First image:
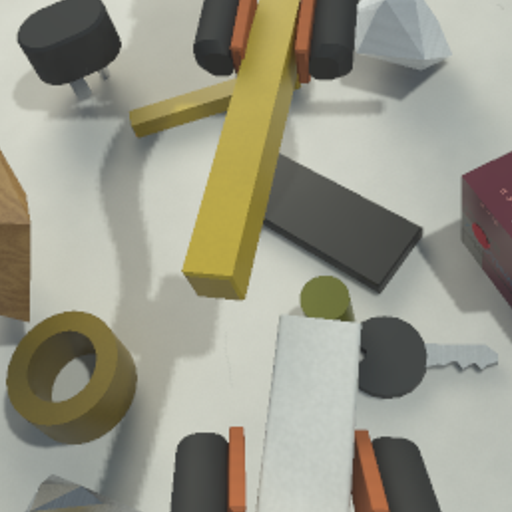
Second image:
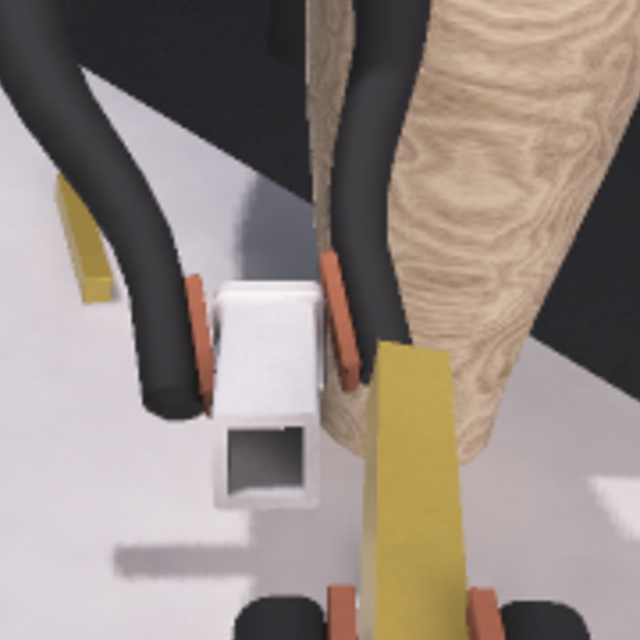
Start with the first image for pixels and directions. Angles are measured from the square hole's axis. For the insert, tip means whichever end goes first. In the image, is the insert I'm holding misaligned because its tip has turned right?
No

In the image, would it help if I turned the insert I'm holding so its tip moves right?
Yes

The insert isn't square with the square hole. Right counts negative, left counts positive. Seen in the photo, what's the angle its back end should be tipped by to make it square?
4°

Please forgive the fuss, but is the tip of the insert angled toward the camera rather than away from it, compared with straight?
Yes

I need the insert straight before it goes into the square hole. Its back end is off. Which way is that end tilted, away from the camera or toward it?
Away from the camera.

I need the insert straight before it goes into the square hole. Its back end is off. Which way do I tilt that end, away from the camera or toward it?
Toward the camera.

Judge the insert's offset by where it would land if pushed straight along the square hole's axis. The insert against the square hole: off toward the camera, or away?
toward the camera

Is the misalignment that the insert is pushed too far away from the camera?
No

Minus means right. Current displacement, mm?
17.5 mm

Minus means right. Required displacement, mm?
-17.5 mm

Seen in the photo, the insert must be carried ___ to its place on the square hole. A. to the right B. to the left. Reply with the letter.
A
